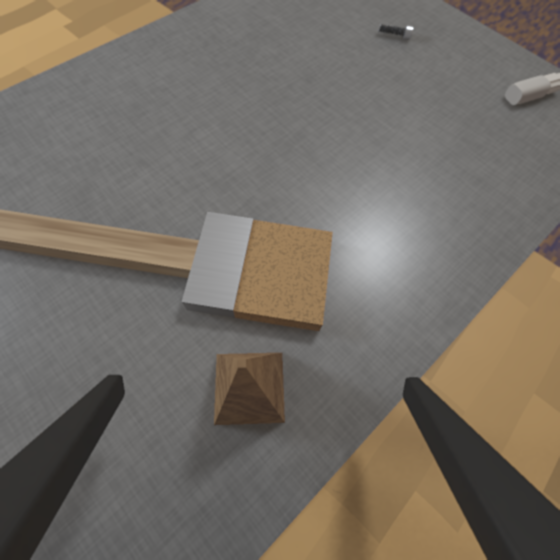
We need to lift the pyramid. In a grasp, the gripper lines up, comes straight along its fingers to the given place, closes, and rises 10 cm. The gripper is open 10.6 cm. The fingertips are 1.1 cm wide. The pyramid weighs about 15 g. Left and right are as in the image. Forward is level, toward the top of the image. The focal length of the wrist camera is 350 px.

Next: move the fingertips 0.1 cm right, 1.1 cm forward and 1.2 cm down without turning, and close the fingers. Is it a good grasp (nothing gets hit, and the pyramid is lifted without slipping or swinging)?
Yes

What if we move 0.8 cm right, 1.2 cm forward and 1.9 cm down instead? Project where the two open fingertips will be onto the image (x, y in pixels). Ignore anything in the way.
[163, 361] and [402, 364]

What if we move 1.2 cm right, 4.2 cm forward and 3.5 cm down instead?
[187, 308] and [390, 311]

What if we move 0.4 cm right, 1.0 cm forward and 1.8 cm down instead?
[152, 367] and [394, 369]

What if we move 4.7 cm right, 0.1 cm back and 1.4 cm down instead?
[250, 393] and [501, 394]

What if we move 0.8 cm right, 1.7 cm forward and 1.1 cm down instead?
[159, 346] and [406, 349]

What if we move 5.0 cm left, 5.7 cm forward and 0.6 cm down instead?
[38, 255] and [274, 260]
